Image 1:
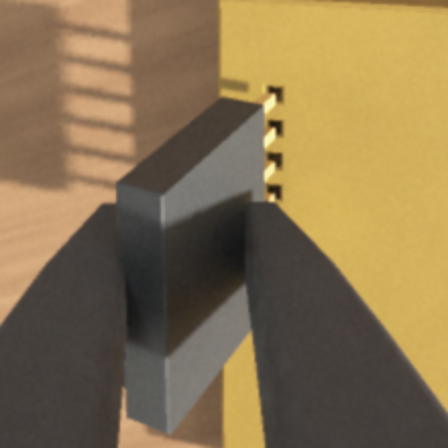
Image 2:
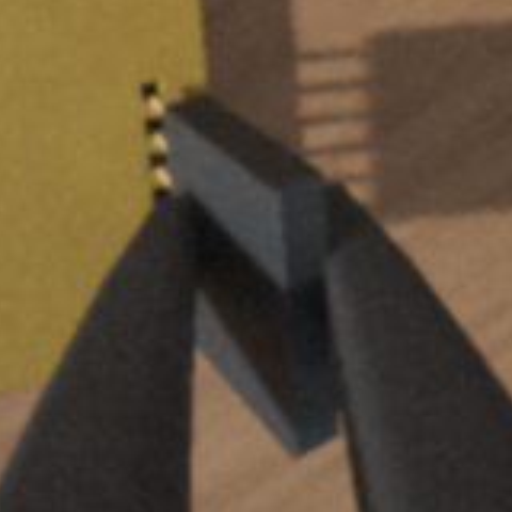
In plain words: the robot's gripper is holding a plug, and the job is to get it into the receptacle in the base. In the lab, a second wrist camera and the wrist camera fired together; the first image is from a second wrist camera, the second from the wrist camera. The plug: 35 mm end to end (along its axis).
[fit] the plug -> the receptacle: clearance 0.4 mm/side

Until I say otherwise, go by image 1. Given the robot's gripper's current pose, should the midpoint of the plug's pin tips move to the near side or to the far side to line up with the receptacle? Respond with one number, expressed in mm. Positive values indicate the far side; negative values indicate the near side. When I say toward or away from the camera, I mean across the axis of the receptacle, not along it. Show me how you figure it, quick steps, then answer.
Image 1: leading end at (268, 181), receptacle at (272, 176)
Image 2: leading end at (165, 188), receptacle at (161, 178)
Let g be the gap along the axis, d the offset away from image 1's camera, and s the offset to the right in image 1
s ≈ -0.3 mm
In image 1 it looks 0.8 mm out along the axis: 0.49 g + 0.87 d = 0.8
In image 2 it looks 1.4 mm out along the axis: 0.47 g - 0.76 d - 0.45 s = 1.4
Solving: g = 2.2 mm, d = -0.3 mm
Answer: 0.3
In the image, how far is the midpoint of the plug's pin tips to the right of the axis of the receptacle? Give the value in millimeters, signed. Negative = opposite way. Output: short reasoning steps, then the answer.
Leading end at (268, 181), receptacle at (272, 176)
Gap along the axis ≈ 2.3 mm
Pushed straight in, it lands at (271, 174)
Its miss has a component of 2.0 px left
Scale that way ≈ 7.12 px/mm
Offset = 2.0 / 7.12 = 0.3 mm
Answer: -0.3
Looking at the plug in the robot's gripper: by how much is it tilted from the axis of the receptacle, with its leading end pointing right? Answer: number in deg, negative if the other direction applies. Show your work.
Leading end at (268, 181)
30 mm back along its center line: (163, 292)
If it were straight, that would be at (226, 307)
The difference has a component of 65.0 px left
At about 8.76 px/mm, that's 65.0 / 8.76 = 7.4 mm
Its tail end leans asin(7.4 / 30) = 14° that way, so its leading end points right
Answer: 14
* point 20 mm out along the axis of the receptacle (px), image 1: (247, 252)
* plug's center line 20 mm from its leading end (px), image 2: (240, 256)
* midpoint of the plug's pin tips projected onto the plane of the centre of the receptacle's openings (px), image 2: (162, 181)
